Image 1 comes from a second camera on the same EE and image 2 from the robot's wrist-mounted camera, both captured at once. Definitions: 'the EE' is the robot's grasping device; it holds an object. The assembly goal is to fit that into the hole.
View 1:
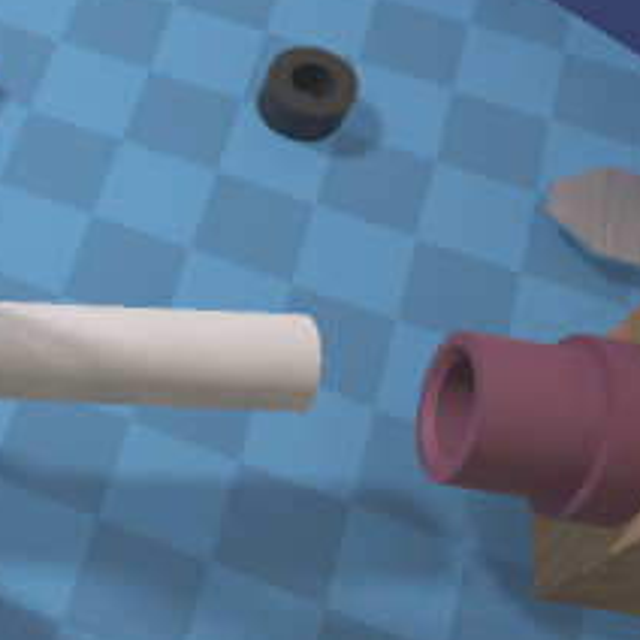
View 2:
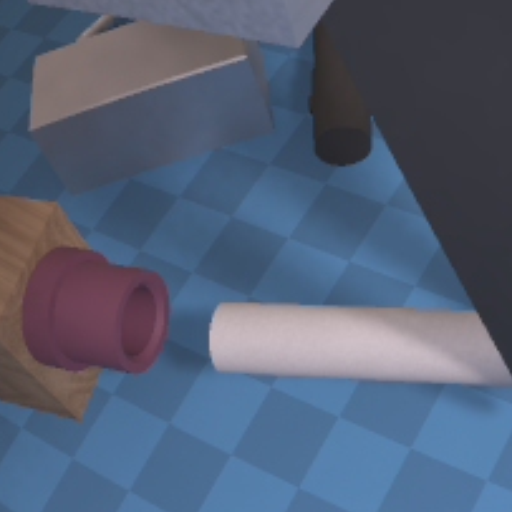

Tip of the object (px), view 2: [223, 337]
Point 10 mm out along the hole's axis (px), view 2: [187, 330]
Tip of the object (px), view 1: [302, 363]
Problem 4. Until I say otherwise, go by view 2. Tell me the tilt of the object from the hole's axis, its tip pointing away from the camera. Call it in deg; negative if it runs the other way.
-3
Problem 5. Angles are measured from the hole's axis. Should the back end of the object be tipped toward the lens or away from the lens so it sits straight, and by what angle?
Toward the lens, 3°
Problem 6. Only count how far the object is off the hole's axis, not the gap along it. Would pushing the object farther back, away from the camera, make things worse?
No
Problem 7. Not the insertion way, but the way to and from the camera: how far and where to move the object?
3.0 mm farther from the camera
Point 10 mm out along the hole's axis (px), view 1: [368, 393]
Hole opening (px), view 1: [447, 406]
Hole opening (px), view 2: [143, 322]
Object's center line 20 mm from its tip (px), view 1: [146, 357]
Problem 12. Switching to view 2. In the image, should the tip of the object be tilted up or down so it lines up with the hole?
up
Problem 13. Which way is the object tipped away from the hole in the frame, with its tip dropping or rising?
dropping
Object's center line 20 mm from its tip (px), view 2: [327, 341]
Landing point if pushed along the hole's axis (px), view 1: [456, 388]
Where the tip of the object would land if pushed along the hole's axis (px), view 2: [135, 321]
